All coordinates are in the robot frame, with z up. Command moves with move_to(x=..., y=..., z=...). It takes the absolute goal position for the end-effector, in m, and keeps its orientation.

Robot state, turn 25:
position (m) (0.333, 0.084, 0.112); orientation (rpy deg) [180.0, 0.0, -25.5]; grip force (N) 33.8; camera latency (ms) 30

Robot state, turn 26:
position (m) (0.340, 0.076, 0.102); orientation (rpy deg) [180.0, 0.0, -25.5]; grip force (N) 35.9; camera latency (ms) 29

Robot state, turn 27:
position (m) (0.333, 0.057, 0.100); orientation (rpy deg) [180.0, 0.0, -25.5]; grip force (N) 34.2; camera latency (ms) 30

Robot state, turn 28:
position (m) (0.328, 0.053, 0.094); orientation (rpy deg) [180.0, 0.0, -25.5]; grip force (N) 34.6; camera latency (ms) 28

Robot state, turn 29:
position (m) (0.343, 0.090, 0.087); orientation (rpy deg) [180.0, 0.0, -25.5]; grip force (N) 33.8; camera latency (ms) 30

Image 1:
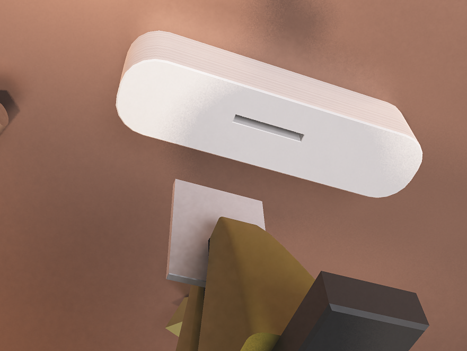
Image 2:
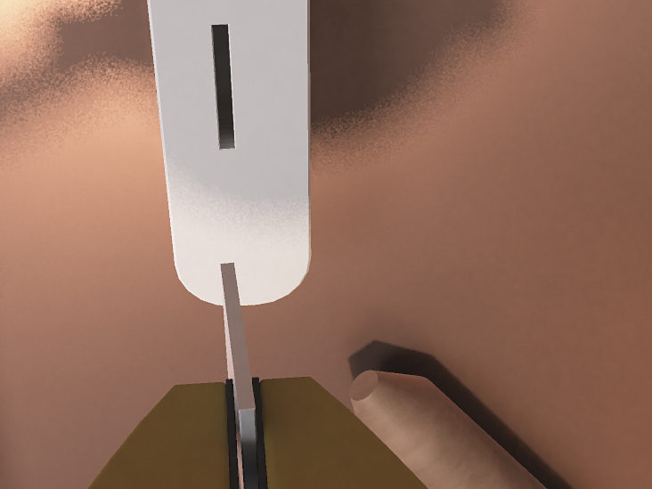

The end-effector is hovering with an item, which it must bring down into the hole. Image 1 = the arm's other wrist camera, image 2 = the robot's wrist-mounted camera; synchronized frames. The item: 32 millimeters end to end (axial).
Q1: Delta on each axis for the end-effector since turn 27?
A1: (0.010, 0.033, -0.013)
